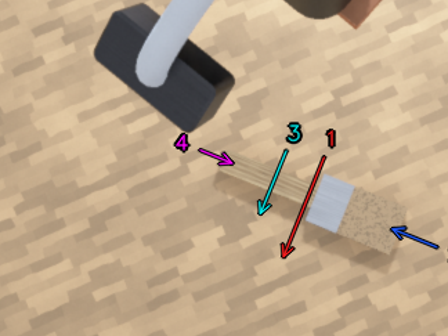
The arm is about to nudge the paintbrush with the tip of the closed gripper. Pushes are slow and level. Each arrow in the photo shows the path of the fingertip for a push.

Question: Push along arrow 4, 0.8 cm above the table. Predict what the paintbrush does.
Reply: It slides along with almost no turn.

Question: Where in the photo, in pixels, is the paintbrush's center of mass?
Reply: (321, 200)

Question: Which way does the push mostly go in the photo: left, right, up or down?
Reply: right

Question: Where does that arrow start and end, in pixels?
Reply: From (200, 150) to (231, 162)
